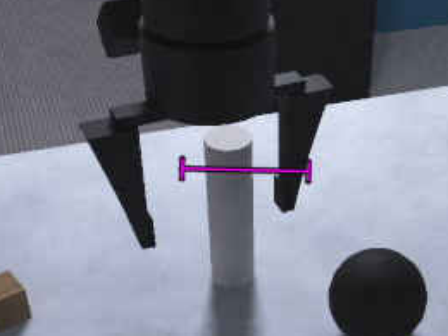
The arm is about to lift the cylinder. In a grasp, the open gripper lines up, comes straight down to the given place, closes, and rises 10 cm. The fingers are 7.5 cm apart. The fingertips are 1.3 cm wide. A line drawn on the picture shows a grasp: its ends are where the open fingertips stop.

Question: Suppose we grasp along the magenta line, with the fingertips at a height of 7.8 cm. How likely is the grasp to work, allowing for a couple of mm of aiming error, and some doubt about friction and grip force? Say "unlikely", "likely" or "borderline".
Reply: likely
